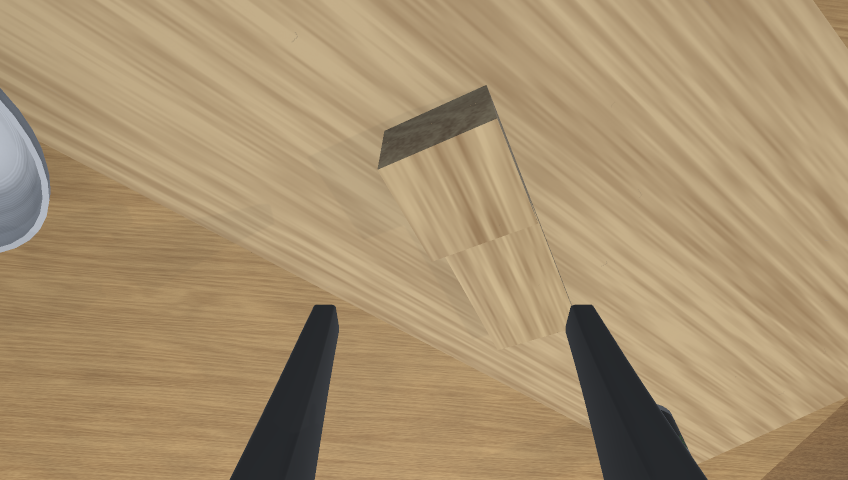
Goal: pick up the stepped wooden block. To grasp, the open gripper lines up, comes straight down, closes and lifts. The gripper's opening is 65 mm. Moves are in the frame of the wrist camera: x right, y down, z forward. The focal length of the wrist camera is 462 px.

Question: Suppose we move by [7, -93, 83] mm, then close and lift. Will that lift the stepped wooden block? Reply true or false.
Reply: false
